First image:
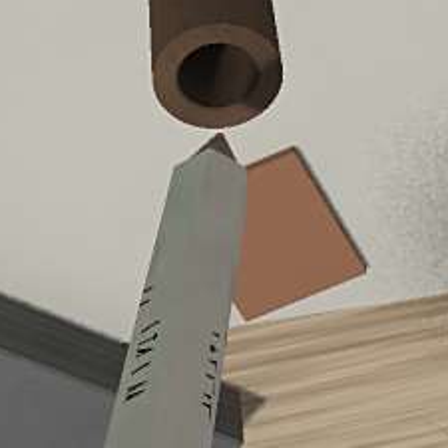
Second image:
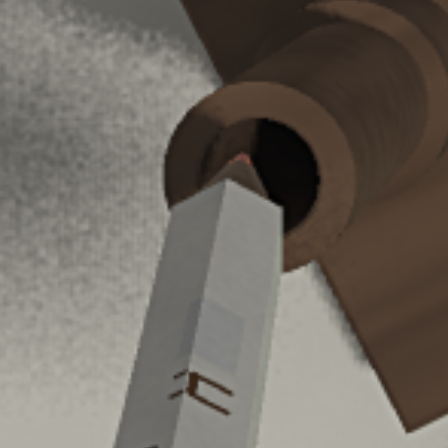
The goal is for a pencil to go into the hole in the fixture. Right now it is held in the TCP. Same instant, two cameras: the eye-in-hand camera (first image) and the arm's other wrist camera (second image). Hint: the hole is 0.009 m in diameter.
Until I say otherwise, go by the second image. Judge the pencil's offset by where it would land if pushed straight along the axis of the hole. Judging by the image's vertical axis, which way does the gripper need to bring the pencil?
Down
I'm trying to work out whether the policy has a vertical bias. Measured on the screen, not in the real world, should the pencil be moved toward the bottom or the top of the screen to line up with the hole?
Bottom
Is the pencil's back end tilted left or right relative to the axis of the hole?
Right
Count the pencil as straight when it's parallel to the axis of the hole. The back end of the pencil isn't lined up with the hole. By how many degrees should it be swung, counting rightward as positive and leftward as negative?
-7°
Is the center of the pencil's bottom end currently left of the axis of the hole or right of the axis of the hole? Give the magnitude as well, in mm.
0.3 mm right
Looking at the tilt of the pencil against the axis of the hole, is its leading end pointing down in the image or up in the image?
Up
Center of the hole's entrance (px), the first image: (218, 77)
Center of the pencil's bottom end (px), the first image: (220, 135)
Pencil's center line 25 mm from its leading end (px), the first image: (198, 244)
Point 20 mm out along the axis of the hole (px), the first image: (230, 195)
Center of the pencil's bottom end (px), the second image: (242, 158)
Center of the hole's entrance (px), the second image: (258, 178)
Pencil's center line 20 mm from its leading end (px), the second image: (217, 290)
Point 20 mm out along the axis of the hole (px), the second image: (195, 232)
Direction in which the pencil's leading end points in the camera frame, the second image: [0.01, -0.28, 0.96]
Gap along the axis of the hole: 6.9 mm
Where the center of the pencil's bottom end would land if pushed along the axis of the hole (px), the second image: (262, 142)
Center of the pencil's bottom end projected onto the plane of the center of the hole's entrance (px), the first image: (216, 96)
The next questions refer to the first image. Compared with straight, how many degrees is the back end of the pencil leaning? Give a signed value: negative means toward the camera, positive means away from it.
-15°
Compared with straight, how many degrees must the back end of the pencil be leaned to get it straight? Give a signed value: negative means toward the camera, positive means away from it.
+15°
